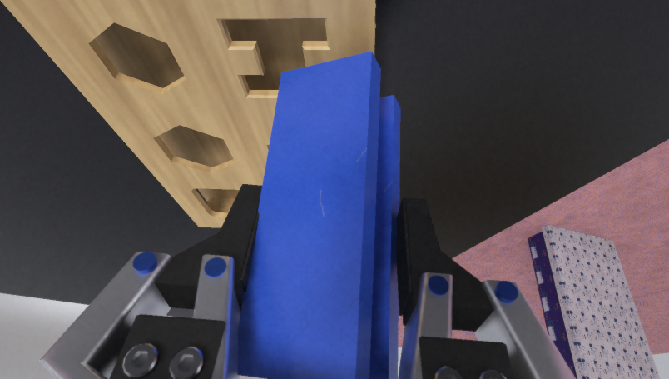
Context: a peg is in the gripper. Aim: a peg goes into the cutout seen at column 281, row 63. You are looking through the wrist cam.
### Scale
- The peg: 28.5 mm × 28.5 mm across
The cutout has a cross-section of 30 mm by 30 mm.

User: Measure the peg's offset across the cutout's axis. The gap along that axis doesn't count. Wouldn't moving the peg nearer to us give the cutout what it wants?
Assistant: Yes
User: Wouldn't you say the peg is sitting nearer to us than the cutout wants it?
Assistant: No
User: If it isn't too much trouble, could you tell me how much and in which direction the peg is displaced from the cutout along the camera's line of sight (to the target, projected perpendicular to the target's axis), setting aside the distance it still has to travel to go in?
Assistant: 1 mm away from the camera
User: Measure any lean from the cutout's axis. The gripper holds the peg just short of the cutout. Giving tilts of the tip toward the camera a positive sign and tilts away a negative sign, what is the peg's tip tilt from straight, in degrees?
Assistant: +9°
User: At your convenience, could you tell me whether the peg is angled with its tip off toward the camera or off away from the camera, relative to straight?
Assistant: Toward
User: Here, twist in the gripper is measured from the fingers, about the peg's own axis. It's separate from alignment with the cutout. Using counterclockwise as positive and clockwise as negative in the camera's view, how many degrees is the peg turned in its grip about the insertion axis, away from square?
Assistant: +26°
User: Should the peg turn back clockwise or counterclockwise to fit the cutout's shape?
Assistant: clockwise
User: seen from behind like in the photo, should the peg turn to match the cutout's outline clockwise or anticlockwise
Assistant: clockwise
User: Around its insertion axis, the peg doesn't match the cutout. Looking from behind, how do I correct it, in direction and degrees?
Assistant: Clockwise by 20°
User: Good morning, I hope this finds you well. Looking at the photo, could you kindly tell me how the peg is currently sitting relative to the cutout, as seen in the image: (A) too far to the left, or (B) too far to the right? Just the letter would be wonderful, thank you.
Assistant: B
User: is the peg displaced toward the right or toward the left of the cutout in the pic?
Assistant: toward the right
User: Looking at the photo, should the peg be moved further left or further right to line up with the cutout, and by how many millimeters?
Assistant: Further left, 21 mm
